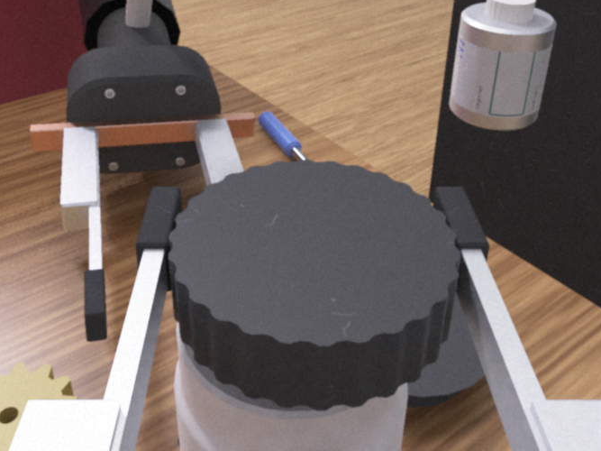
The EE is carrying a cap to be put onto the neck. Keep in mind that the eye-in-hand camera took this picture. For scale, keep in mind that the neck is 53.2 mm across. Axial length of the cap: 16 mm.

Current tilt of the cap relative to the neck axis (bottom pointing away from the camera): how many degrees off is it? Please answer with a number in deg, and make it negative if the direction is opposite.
0

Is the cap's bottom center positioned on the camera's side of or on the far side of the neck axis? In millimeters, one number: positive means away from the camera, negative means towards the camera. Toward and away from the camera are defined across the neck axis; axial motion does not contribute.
-3

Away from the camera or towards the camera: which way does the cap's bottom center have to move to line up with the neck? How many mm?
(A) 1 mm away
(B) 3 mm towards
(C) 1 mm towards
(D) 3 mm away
D

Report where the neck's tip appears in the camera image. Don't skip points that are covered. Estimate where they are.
(291, 315)

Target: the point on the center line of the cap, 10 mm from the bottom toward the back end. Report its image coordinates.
(312, 257)

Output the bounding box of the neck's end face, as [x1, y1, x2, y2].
[181, 245, 402, 411]

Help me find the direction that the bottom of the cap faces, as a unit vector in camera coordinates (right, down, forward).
[0.00, 0.89, 0.45]

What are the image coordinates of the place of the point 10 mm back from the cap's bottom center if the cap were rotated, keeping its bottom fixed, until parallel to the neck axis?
(312, 257)

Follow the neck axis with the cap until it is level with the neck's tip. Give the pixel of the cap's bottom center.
(309, 325)
